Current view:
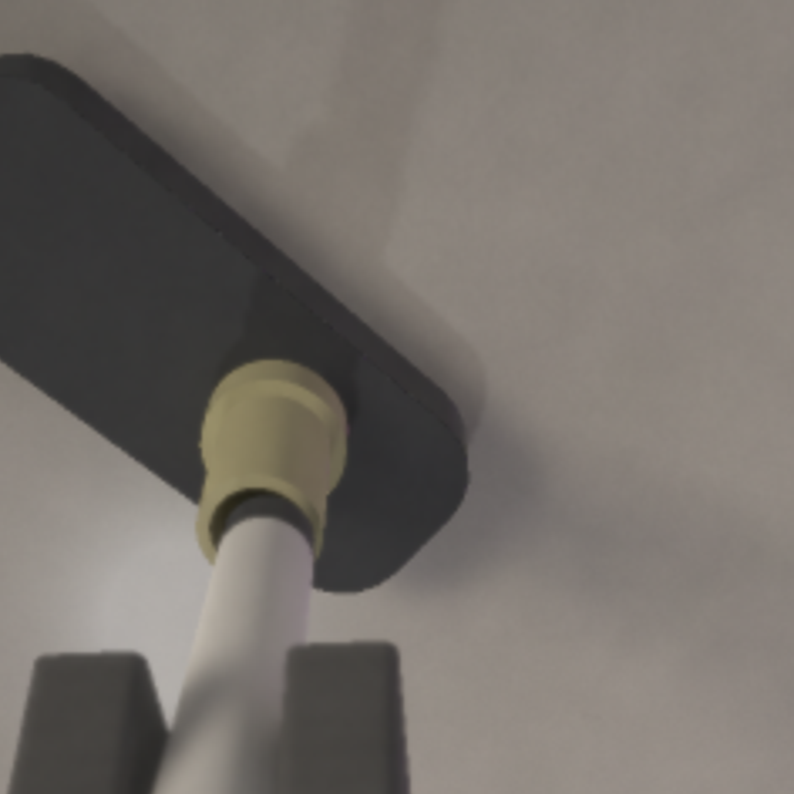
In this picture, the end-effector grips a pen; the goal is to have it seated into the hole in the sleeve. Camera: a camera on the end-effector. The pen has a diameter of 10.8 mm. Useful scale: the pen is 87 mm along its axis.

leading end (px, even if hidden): (269, 537)
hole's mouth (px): (259, 532)
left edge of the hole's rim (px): (209, 523)
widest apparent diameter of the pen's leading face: 75 px
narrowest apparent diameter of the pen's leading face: 70 px
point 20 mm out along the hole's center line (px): (244, 622)
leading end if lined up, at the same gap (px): (258, 540)
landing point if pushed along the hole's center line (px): (271, 530)

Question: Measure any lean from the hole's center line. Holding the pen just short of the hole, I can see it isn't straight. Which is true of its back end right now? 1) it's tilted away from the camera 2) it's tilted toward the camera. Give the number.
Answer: 2
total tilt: 9°
